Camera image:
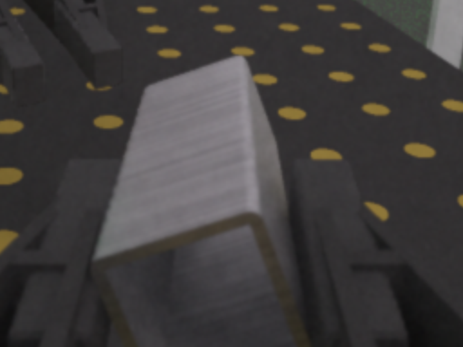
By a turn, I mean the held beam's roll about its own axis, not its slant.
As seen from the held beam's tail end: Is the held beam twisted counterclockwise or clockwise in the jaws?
Counterclockwise

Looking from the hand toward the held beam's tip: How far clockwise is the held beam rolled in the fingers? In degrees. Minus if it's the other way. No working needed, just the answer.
-20

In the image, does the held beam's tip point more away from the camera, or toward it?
Away

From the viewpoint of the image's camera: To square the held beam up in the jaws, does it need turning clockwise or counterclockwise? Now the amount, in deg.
Clockwise, 20°
